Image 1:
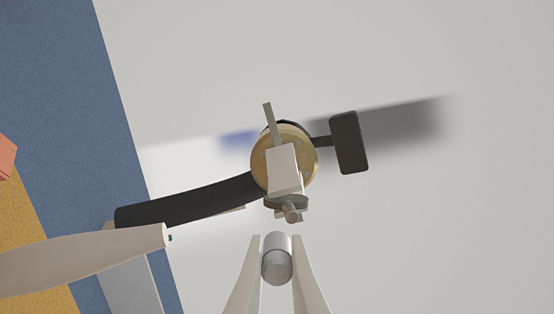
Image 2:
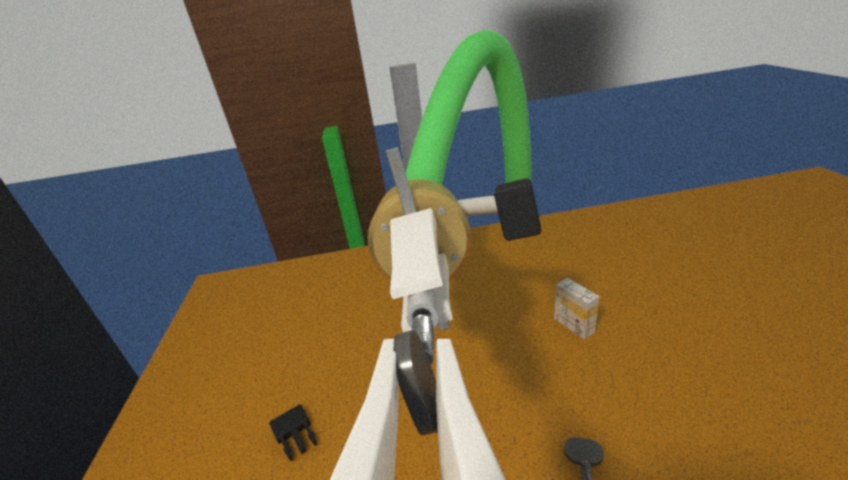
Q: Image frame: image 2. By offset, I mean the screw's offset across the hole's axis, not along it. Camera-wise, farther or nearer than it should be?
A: Nearer
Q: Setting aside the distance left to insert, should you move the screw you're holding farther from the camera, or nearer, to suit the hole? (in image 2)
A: Farther
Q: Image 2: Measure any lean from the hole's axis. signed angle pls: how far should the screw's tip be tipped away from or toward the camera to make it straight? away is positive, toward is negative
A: +5°
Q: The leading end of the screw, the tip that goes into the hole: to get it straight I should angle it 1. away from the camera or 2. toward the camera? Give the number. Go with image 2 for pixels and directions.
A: 1
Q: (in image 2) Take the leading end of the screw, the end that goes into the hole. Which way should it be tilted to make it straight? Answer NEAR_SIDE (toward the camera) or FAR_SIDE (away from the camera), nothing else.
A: FAR_SIDE
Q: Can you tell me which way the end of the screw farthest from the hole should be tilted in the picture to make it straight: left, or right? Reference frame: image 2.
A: Right
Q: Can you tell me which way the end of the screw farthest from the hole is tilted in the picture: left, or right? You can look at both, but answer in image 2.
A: Left
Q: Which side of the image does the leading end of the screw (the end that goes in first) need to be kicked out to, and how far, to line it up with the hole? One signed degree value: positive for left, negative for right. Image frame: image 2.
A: 3°
